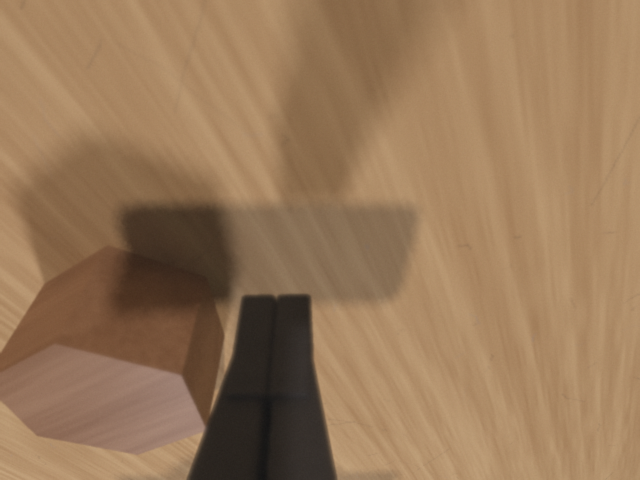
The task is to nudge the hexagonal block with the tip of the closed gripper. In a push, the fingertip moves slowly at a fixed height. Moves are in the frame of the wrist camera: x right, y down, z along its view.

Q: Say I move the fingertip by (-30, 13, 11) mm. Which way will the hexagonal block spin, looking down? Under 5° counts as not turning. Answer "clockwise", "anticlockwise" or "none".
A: none

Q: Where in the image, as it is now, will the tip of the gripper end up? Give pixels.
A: (162, 367)

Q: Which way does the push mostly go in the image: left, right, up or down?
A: left

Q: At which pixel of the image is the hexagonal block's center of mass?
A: (123, 354)

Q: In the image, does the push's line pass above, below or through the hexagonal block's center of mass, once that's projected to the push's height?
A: Through it

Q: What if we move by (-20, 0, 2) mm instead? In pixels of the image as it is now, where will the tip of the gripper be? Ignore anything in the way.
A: (193, 320)

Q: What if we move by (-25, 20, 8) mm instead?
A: (178, 398)

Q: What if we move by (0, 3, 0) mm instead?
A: (279, 335)

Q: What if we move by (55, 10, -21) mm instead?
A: (576, 401)

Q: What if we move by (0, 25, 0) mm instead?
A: (279, 433)

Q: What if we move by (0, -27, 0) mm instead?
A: (279, 201)

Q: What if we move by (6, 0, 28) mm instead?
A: (310, 305)

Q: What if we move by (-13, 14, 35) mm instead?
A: (248, 348)
